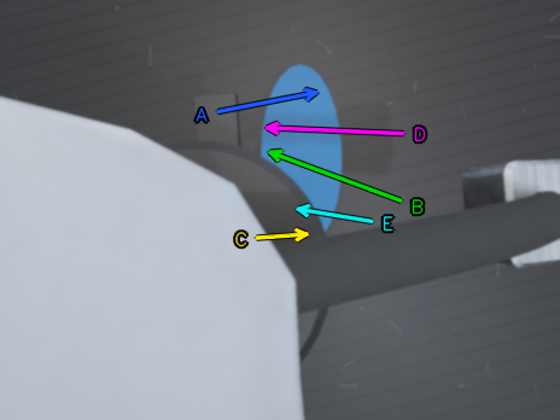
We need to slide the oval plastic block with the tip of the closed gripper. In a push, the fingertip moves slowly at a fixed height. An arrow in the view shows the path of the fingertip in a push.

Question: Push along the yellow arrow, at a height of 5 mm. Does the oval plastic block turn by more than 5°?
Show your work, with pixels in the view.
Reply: The push goes from [257, 237] to [306, 234].
In the view, it goes mostly right.
The center of mass is at [301, 157].
The push's line passes below the center of mass.
Pushing right, below the center of mass, turns it counterclockwise.
Answer: Yes
